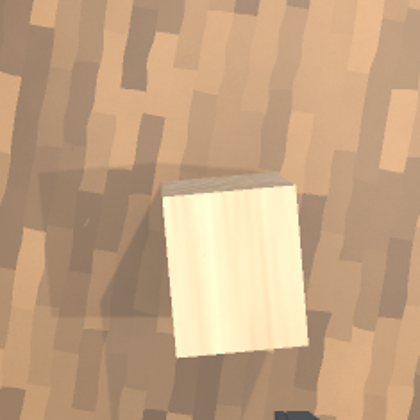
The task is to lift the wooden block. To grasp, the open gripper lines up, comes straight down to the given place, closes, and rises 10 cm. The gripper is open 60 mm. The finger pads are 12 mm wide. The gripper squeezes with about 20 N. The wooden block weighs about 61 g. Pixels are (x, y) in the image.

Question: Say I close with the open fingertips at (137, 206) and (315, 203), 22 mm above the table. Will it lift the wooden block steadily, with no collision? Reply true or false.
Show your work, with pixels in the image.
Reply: Way in: clear.
The fingers overlap it by 29 mm from their tips.
Width at the pads: 40 mm
Once gripped, the pads press on it head-on.
Weight: about 61 g
Center of mass: (229, 257), 17 mm horizontally from the middle of where it's gripped
The pads can hold that.
Answer: true
